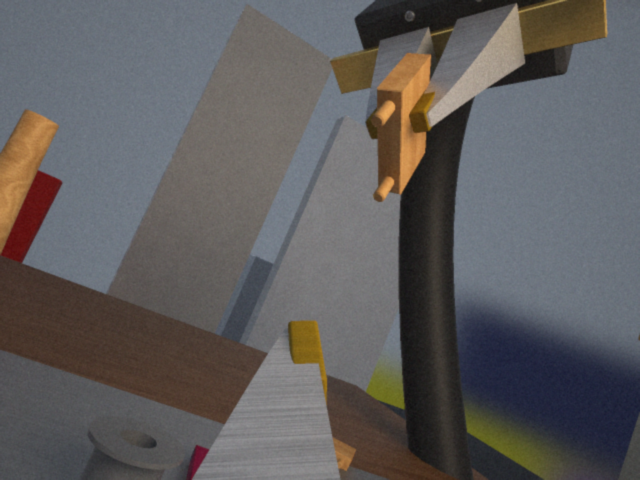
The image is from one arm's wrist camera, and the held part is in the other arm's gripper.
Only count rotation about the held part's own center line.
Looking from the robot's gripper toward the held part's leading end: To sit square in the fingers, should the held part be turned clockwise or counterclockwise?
Clockwise

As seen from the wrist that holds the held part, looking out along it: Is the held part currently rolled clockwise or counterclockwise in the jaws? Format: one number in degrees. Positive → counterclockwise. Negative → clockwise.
17.3
